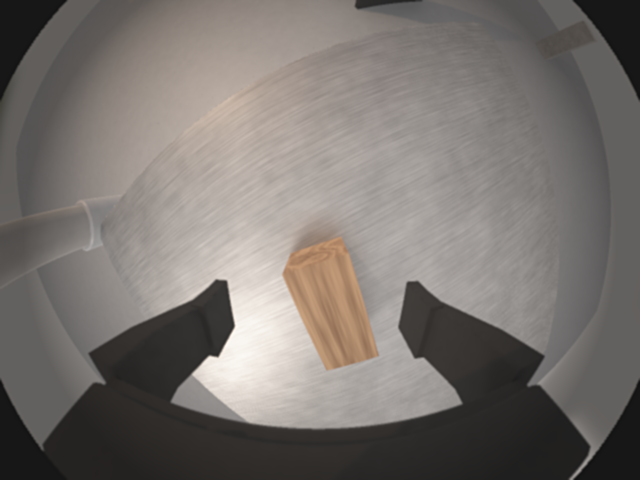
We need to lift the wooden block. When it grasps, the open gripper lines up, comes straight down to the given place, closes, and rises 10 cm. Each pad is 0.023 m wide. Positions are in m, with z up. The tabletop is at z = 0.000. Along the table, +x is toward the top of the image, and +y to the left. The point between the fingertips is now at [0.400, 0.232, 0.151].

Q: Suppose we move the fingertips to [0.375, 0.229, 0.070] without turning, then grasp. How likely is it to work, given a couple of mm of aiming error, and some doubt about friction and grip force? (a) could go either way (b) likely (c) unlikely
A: c

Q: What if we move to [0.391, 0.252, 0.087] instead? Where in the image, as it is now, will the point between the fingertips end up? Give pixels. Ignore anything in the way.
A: [289, 272]

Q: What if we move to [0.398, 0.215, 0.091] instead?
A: [340, 265]
